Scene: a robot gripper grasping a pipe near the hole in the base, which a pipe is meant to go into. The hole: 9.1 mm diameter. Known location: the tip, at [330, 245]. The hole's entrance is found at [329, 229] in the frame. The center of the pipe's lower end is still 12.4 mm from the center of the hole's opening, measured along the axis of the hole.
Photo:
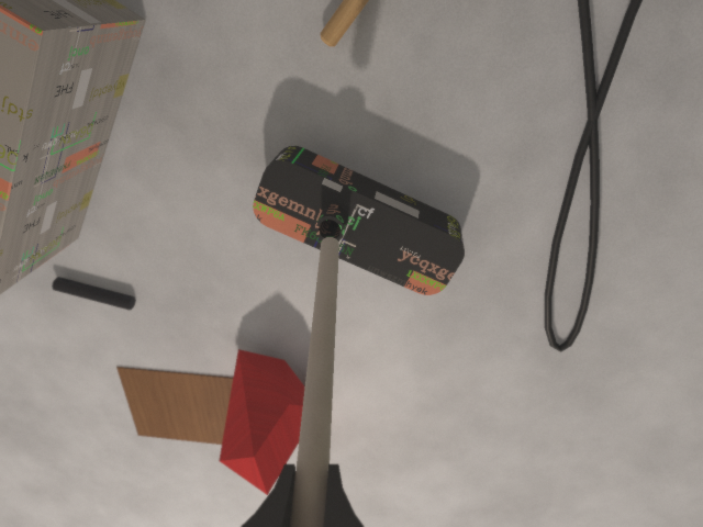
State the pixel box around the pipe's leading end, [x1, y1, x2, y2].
[320, 237, 339, 253]
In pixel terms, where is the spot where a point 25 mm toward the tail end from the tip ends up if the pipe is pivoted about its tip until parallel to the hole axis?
[317, 279]
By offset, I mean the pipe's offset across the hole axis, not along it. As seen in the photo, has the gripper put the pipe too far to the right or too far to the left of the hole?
It has put it too far to the right.
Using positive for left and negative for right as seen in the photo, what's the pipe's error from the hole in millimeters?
-2.2 mm
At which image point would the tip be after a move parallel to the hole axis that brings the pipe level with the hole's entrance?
[335, 231]
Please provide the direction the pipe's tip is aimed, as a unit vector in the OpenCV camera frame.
[0.00, -0.52, 0.85]
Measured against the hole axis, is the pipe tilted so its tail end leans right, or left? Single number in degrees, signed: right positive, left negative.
7.7
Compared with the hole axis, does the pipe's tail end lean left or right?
Right
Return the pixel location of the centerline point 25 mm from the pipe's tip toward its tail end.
[327, 281]
